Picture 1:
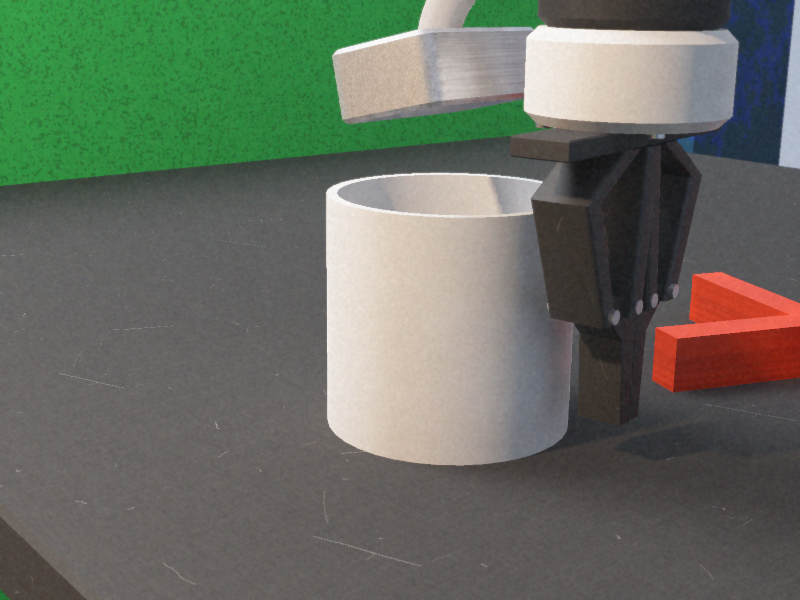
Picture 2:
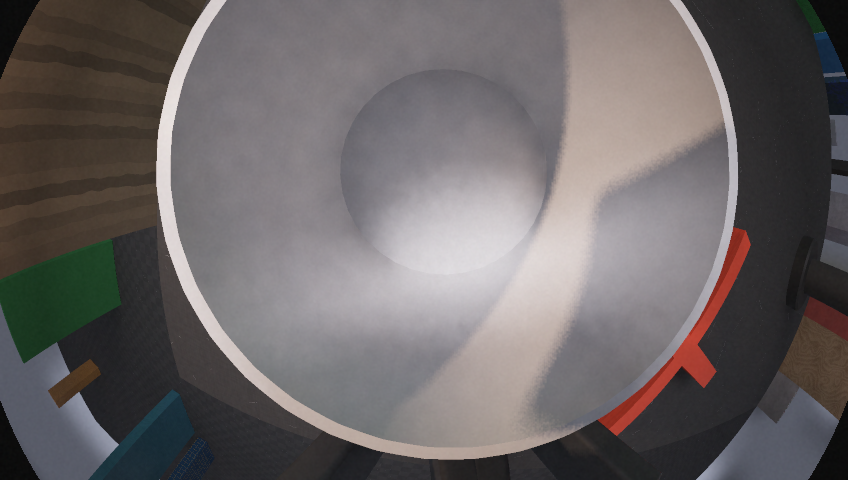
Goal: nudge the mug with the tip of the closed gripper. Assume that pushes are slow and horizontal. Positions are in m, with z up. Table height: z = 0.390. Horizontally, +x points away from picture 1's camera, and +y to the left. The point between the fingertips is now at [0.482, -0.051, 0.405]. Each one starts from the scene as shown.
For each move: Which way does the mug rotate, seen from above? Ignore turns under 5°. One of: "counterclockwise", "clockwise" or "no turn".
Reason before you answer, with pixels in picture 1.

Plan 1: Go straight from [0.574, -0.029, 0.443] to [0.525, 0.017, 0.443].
Center of mass: [444, 322]
Path: [517, 239] to [401, 267]
Looking along the push, its line passes 0.013 m right of the center of mass.
Pushing on the right turns it counterclockwise.
Answer: counterclockwise

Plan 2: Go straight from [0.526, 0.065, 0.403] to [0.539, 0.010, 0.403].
Center of mass: [444, 322]
Path: [265, 372] to [416, 362]
Looking along the push, its line passes 0.018 m left of the center of mass.
Pushing on the left turns it clockwise.
Answer: clockwise

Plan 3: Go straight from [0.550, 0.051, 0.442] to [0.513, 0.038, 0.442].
Center of mass: [444, 322]
Path: [308, 253] to [338, 277]
Looking along the push, its line passes 0.038 m right of the center of mass.
Pushing on the right turns it counterclockwise.
Answer: counterclockwise
